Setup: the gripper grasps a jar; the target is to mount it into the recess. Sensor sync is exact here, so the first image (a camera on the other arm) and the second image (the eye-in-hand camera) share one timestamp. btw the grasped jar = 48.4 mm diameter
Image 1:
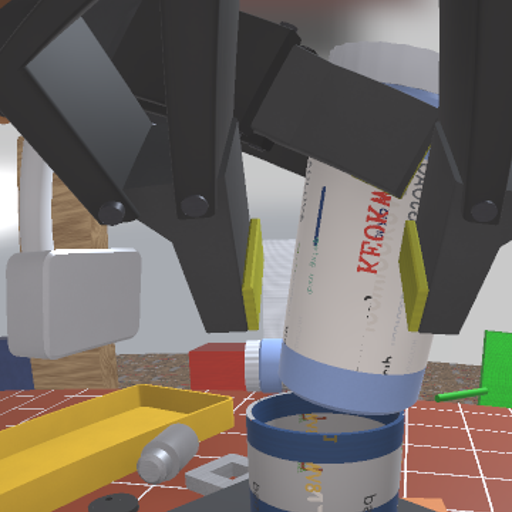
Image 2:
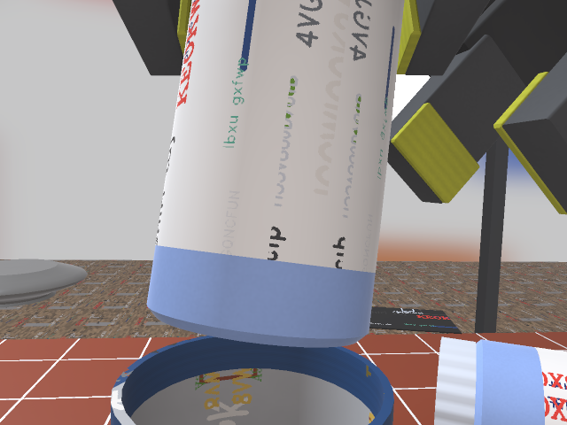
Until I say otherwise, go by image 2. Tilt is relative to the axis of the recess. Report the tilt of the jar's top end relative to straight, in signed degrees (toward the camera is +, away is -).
-10.0°
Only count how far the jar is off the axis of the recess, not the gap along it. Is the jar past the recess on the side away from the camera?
Yes
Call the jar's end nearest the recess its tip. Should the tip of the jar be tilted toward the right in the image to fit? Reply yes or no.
yes
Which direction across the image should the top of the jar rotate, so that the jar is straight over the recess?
Left
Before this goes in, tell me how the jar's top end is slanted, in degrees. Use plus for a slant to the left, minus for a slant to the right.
-6.3°
